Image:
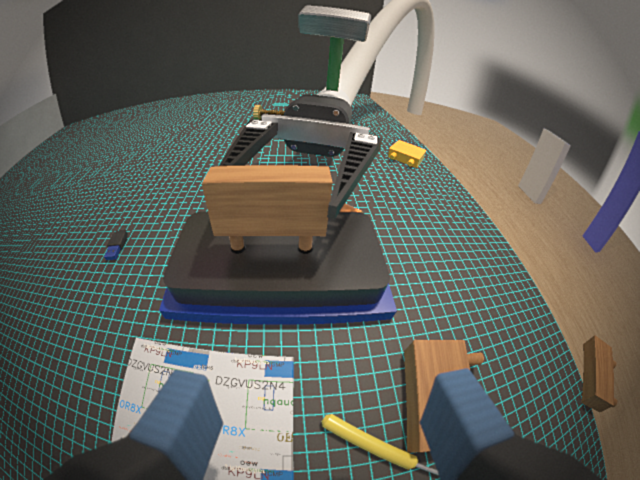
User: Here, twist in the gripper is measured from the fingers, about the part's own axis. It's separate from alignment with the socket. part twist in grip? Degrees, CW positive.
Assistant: -16°
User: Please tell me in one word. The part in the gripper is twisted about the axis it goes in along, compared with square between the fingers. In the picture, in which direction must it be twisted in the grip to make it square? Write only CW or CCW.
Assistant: CW
